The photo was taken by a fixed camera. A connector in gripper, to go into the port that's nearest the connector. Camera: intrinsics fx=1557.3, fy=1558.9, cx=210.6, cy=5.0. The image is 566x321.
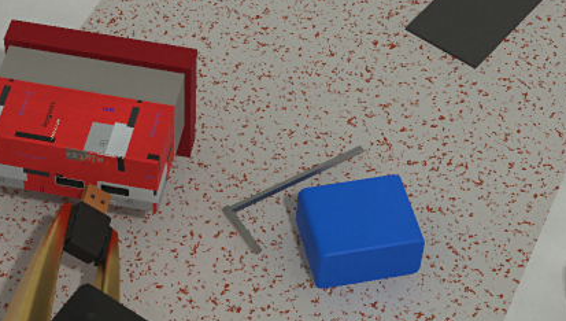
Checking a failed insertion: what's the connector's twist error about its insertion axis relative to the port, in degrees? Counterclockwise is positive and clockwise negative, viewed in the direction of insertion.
-35°

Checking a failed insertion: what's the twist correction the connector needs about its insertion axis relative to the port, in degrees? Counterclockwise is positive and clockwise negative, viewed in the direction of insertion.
35°

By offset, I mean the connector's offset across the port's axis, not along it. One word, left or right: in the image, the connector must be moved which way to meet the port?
right

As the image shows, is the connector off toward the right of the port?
No

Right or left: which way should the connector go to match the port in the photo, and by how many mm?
Right, 7 mm
